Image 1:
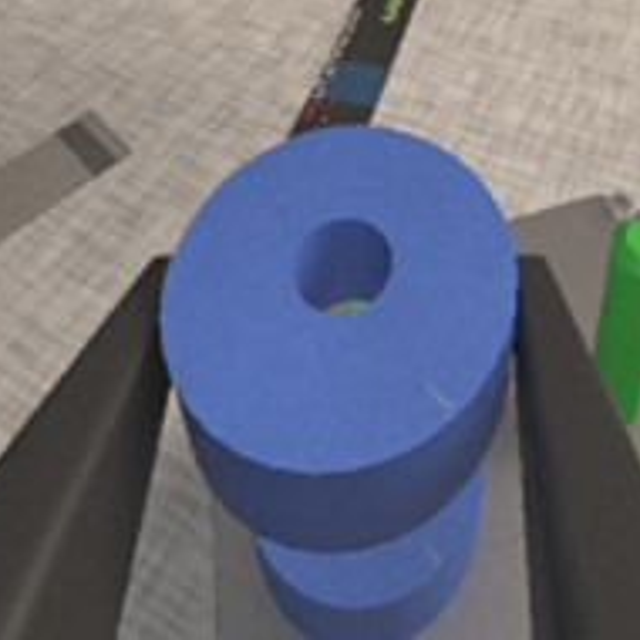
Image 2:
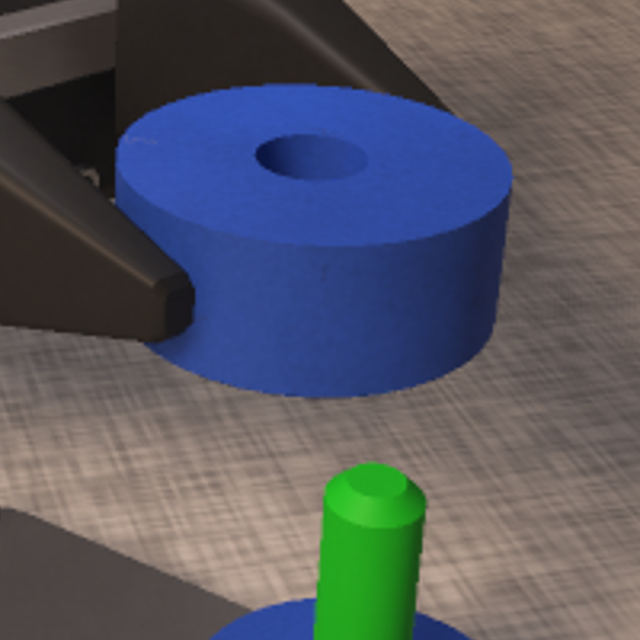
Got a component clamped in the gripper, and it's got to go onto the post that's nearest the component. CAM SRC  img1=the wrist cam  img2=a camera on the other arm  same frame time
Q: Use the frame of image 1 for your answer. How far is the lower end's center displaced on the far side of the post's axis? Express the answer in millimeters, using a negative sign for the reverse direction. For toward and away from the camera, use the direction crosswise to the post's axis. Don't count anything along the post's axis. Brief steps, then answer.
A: Image 1: lower end at [350, 347], post at [358, 331]
Image 2: lower end at [302, 299], post at [376, 480]
Let g be the gap along the axis, d the offset away from image 1's camera, and s the offset to the right in image 1
s ≈ -1.1 mm
In image 1 it looks -1.4 mm out along the axis: 0.51 g + 0.86 d + 0.01 s = -1.4
In image 2 it looks 16.4 mm out along the axis: 0.82 g - 0.29 d - 0.49 s = 16.4
Solving: g = 15.5 mm, d = -10.8 mm
=> -10.8
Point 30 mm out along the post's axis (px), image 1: [347, 180]
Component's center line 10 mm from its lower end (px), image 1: [345, 293]
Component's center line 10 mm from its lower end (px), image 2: [308, 206]
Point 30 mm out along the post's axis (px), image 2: [402, 202]
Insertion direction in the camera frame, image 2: [0.01, 0.90, 0.43]
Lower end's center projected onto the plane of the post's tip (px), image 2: [293, 433]
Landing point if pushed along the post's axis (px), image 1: [356, 421]
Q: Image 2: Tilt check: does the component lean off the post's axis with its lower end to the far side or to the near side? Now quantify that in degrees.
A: 0°
